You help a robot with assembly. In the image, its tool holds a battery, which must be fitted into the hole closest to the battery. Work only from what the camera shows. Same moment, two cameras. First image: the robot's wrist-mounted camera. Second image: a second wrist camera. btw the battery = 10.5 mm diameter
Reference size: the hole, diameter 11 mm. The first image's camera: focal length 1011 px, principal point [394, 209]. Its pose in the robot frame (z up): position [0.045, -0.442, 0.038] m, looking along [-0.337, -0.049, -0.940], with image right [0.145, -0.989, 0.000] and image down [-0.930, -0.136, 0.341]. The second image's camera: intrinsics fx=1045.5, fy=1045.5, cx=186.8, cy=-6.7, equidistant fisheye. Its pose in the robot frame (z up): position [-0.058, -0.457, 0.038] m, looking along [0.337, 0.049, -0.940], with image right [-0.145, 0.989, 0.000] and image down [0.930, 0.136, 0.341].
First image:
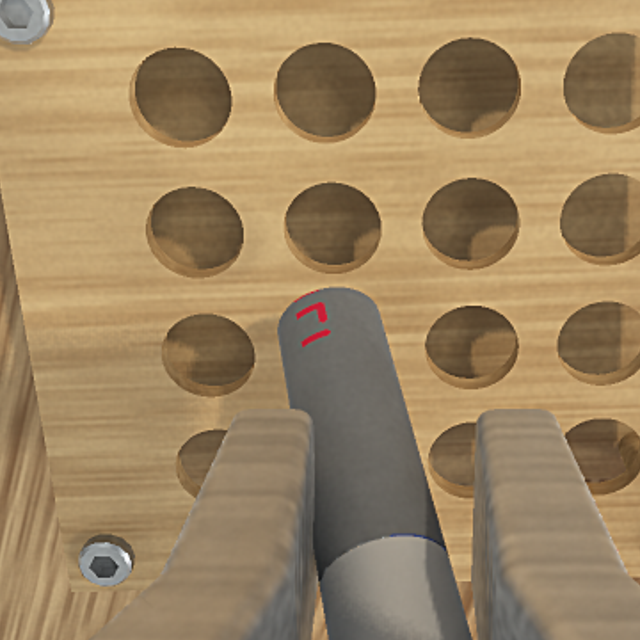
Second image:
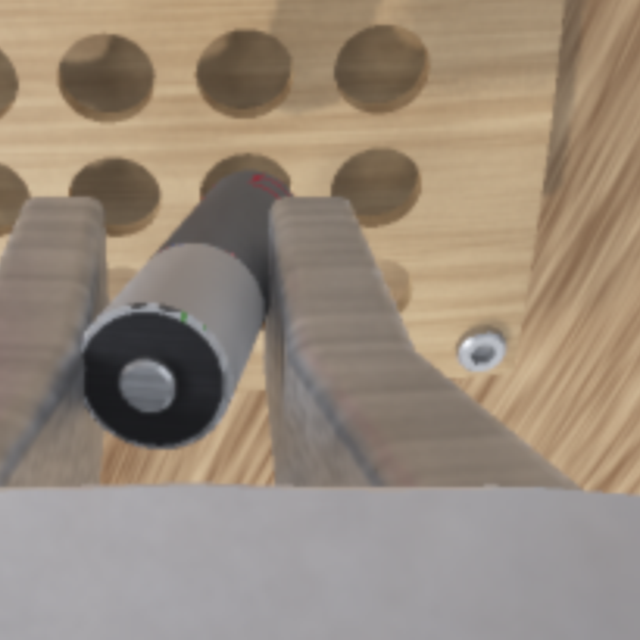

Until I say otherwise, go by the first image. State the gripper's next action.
Swing the battery's rear end 14.5° left and 16.1° towards the camera, pivoting on its tip. Move the battery 1 mm left and 5 mm towards the camera. Then slide it straight in.
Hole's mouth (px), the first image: [332, 229]
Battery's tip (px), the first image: [328, 323]
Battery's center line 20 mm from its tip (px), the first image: [364, 483]
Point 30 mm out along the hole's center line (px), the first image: [312, 356]
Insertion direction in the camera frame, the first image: [0.00, -0.34, 0.94]
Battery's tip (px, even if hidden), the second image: [251, 218]
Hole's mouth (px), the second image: [246, 194]
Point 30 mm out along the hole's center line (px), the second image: [262, 357]
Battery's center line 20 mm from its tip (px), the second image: [217, 274]
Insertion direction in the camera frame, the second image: [0.00, -0.34, 0.94]
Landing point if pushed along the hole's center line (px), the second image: [245, 156]
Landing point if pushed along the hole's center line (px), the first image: [335, 270]

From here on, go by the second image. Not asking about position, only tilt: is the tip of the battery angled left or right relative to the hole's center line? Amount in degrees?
Right, 9.8°

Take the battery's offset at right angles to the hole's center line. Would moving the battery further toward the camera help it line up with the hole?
No

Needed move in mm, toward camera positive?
-5 mm

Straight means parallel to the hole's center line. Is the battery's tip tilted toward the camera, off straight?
No.
